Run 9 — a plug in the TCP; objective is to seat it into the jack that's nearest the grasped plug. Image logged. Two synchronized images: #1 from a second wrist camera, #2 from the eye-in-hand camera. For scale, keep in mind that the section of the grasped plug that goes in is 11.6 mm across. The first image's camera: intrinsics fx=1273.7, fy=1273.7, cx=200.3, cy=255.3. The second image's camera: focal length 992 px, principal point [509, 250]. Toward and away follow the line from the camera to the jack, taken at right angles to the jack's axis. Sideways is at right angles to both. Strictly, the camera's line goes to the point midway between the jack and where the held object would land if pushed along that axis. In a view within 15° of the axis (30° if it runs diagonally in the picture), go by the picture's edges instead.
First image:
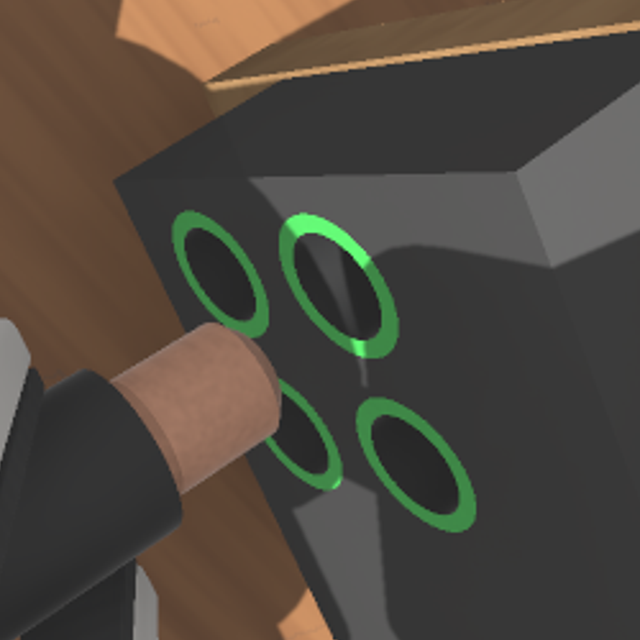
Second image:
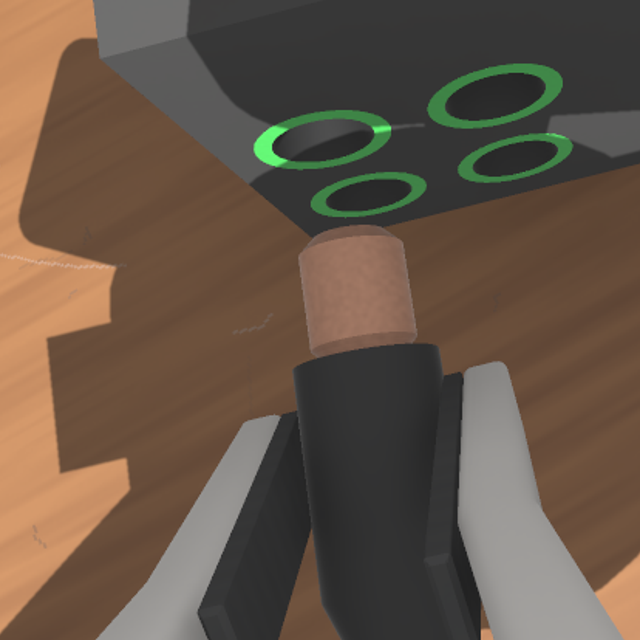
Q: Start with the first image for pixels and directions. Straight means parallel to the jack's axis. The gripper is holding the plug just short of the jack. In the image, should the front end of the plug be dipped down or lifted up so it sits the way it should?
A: up
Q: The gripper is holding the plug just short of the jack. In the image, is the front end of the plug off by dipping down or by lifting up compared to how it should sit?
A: down
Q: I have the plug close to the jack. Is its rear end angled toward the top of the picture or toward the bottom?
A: Top
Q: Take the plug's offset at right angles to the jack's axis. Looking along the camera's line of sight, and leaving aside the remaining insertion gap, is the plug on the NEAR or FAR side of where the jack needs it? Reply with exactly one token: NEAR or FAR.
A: NEAR
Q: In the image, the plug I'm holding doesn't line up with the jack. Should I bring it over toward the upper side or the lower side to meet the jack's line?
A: upper
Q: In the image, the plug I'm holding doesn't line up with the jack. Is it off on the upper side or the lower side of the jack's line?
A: lower
